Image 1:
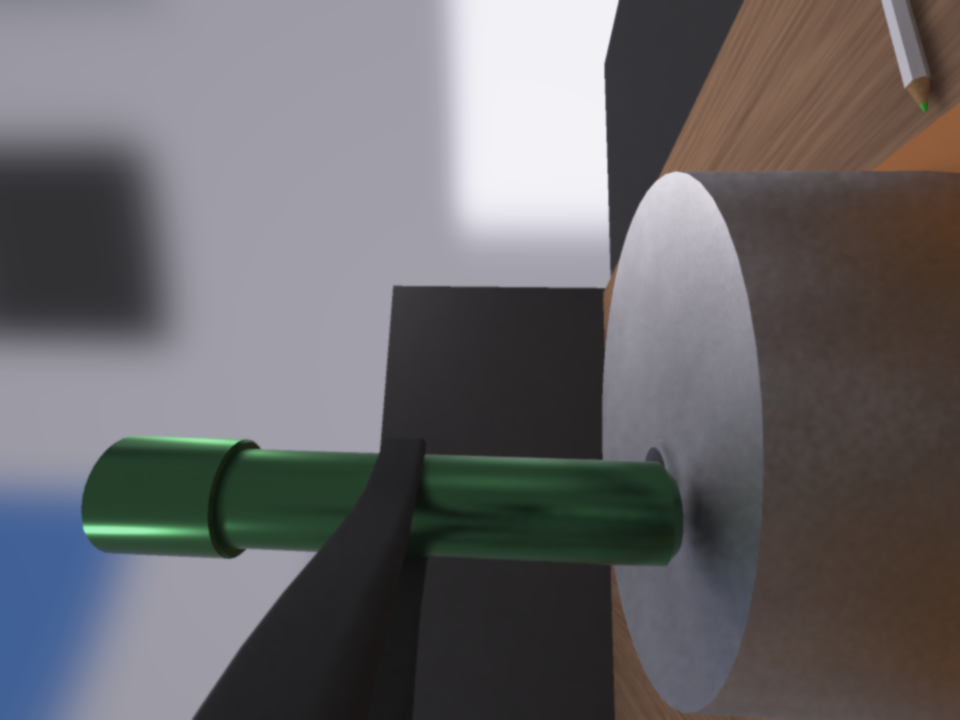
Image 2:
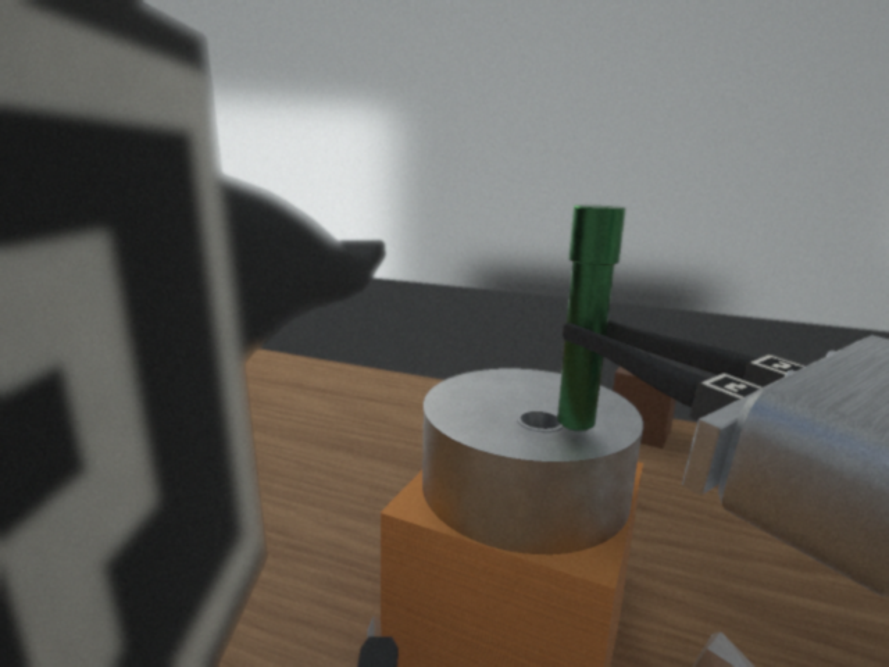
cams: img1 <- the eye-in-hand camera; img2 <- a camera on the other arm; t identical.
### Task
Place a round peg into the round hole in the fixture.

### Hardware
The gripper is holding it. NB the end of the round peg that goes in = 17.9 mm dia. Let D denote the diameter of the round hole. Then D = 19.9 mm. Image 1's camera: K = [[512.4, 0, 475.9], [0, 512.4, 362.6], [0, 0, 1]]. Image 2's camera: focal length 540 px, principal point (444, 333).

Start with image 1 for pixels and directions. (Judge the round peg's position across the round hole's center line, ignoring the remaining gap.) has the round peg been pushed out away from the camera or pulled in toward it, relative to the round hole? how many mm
pulled in toward the camera, 17.1 mm
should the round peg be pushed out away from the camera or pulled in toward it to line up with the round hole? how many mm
pushed out away from the camera, 17.1 mm
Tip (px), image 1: (670, 513)
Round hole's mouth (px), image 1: (654, 494)
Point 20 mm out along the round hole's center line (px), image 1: (559, 491)
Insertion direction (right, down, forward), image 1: [1.00, 0.02, -0.06]
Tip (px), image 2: (575, 424)
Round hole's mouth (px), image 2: (540, 419)
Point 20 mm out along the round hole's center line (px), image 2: (544, 381)
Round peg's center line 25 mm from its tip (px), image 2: (581, 375)
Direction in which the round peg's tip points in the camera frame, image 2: [-0.03, 0.96, 0.29]
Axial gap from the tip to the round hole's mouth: 2.2 mm
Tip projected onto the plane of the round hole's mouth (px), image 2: (575, 429)
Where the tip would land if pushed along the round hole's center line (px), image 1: (682, 514)
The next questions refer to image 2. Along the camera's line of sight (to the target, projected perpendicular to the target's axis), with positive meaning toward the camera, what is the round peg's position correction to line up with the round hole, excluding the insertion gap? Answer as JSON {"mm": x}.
{"mm": -5.3}
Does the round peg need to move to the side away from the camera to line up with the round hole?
Yes
